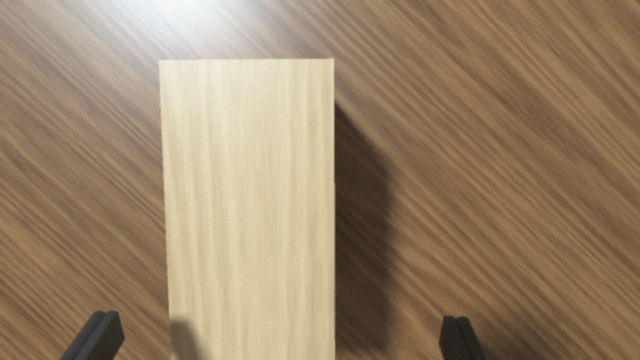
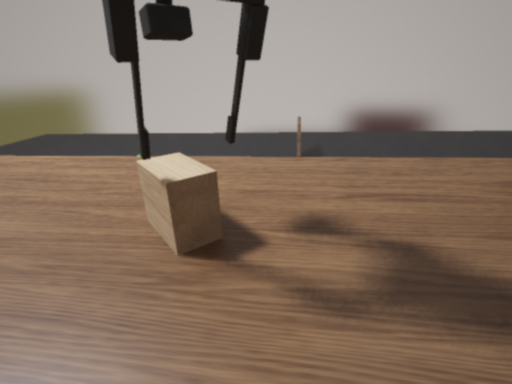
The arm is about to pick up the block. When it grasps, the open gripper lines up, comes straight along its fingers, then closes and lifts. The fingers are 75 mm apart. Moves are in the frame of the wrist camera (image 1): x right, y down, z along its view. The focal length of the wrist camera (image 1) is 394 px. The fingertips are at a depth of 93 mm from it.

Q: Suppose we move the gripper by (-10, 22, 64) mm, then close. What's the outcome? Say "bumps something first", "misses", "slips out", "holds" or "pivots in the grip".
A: misses
